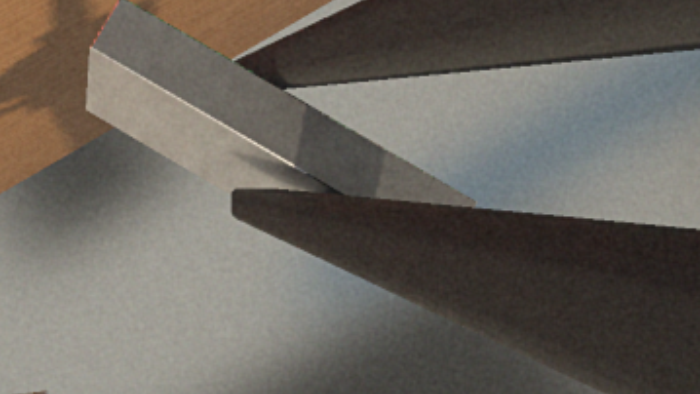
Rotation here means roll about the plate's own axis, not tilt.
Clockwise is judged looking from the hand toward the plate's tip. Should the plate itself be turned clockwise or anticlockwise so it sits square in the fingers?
Anticlockwise
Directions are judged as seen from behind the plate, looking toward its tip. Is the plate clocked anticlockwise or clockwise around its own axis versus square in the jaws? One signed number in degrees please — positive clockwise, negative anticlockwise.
30.7
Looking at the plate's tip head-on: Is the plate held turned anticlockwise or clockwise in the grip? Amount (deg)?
Anticlockwise, 30.7°
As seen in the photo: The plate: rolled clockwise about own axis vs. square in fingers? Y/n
Yes
